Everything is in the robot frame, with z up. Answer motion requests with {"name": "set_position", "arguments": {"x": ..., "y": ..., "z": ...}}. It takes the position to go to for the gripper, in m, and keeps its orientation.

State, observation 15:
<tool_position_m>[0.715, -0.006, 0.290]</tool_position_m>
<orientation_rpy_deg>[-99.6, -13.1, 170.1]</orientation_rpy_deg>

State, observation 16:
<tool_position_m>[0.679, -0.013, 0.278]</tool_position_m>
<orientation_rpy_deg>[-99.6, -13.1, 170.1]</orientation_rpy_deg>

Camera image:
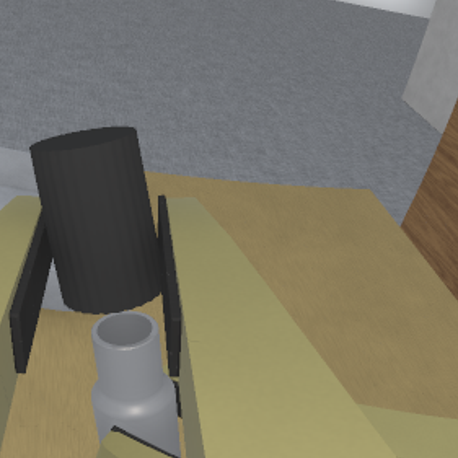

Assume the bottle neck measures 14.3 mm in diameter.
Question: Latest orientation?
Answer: [-99.6, -13.1, 170.1]
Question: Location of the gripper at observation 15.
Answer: [0.715, -0.006, 0.290]
